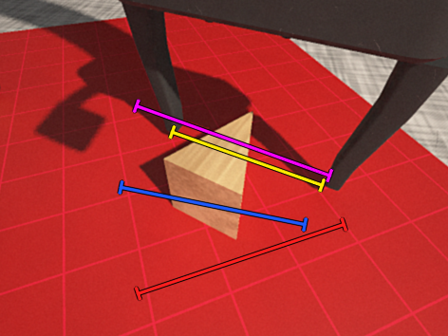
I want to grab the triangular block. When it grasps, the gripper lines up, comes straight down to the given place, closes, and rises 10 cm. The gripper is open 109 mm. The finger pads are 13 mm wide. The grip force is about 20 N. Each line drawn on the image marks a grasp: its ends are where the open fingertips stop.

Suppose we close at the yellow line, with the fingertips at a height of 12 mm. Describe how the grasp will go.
It's held firmly, and lifts cleanly.
